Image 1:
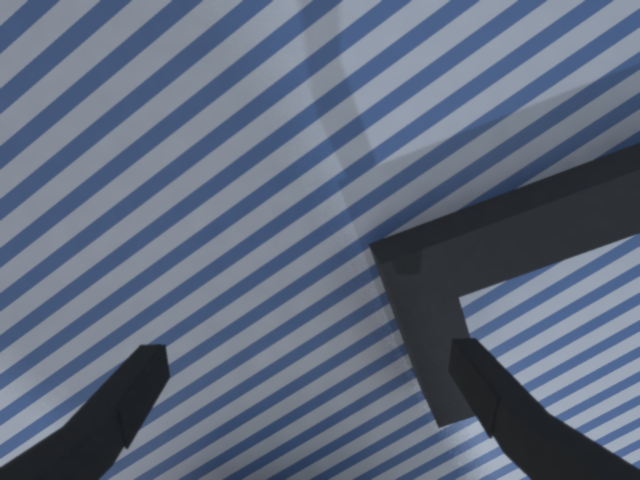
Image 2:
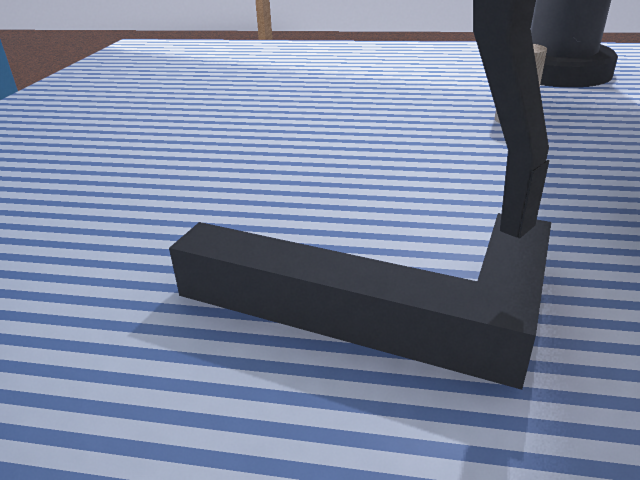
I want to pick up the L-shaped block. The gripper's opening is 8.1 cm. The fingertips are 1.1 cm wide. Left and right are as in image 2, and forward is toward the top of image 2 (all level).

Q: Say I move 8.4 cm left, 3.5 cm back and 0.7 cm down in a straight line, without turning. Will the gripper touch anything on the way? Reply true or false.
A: false
